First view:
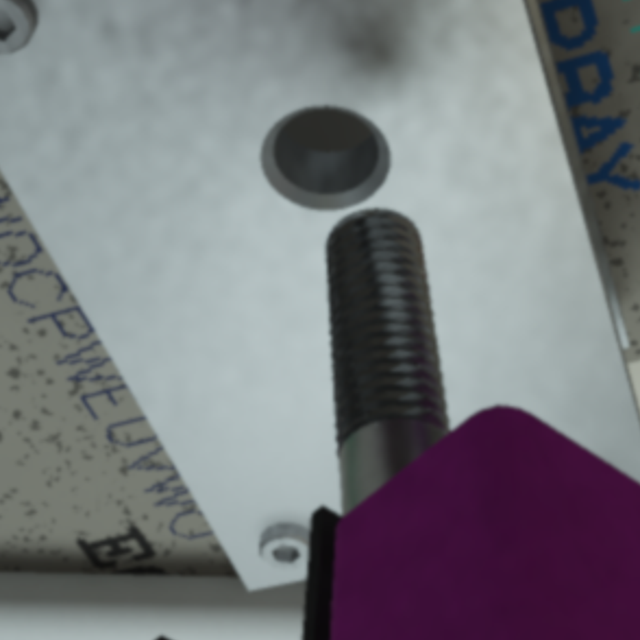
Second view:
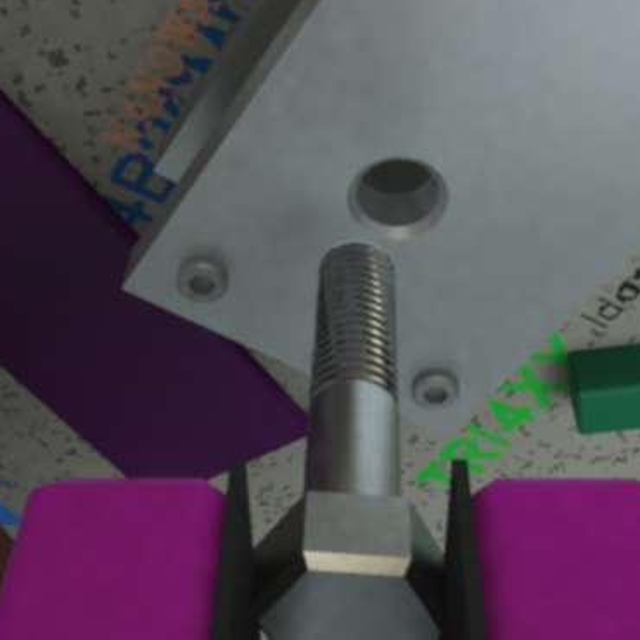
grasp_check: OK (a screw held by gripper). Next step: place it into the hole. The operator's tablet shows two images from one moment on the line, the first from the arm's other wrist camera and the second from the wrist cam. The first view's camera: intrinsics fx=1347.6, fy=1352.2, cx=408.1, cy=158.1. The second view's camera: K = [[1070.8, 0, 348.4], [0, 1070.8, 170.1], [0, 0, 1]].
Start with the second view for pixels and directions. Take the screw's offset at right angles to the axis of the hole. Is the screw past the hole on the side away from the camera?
No
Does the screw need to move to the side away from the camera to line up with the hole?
Yes
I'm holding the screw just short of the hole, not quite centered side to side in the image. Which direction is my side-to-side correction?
Rightward.
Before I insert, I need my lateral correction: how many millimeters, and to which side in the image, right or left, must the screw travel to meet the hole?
3.6 mm, right
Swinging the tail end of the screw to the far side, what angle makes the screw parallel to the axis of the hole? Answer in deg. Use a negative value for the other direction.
5
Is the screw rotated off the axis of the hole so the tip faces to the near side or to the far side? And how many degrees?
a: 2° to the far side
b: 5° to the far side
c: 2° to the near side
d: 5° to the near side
b
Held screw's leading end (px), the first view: (373, 242)
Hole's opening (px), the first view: (325, 159)
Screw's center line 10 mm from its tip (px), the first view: (386, 367)
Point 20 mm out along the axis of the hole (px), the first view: (313, 374)
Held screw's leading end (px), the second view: (356, 270)
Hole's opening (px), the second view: (397, 199)
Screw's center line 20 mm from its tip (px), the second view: (352, 459)
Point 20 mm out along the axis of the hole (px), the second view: (408, 364)
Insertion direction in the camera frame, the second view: [0.00, -0.56, 0.83]
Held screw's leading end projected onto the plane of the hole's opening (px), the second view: (355, 187)
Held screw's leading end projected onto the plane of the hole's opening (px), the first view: (374, 135)
